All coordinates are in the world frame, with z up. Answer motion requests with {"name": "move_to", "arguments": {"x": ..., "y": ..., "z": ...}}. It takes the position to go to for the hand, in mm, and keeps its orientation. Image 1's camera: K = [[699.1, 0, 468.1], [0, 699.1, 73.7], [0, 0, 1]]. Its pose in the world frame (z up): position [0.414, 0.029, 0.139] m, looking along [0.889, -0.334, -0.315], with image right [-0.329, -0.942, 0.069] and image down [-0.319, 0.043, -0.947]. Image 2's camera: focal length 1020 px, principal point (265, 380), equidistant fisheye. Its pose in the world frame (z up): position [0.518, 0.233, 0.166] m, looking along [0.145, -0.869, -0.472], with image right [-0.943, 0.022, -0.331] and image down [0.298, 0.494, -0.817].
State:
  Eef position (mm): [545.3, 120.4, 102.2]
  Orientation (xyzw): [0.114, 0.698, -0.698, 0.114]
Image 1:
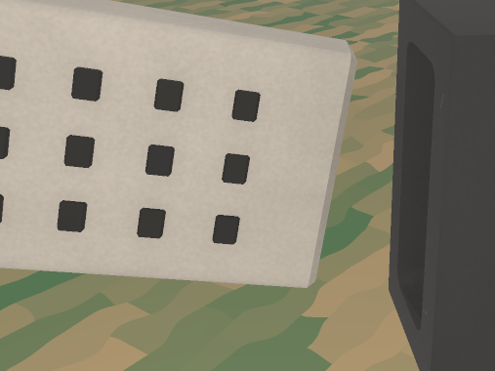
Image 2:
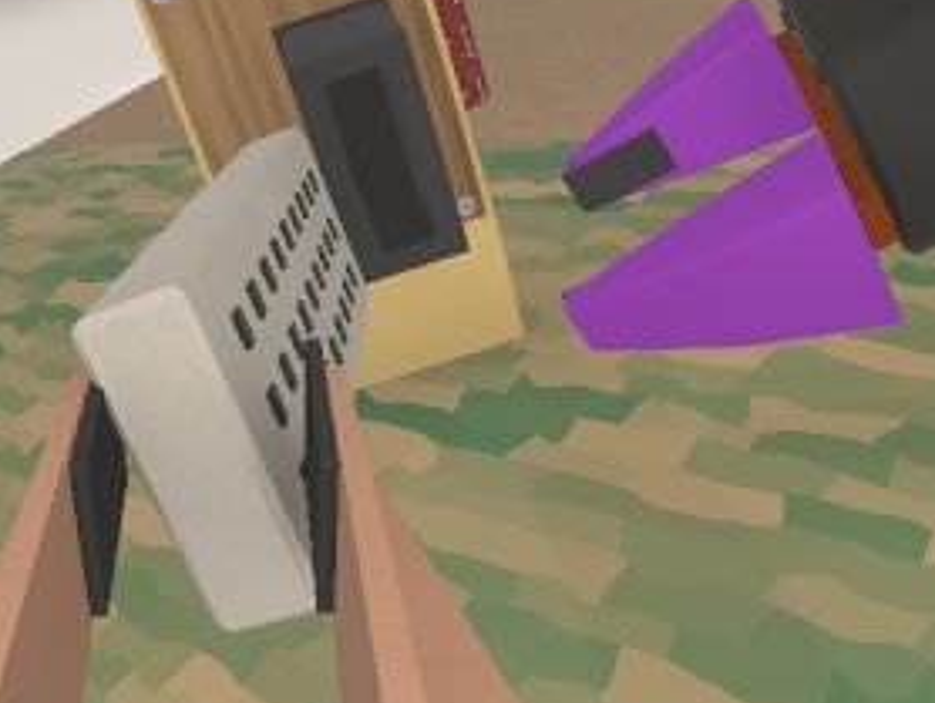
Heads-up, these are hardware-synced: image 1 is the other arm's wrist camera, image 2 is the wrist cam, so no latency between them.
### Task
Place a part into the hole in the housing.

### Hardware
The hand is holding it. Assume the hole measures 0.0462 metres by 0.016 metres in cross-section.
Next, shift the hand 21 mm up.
{"name": "move_to", "arguments": {"x": 545.3, "y": 120.4, "z": 123.2}}
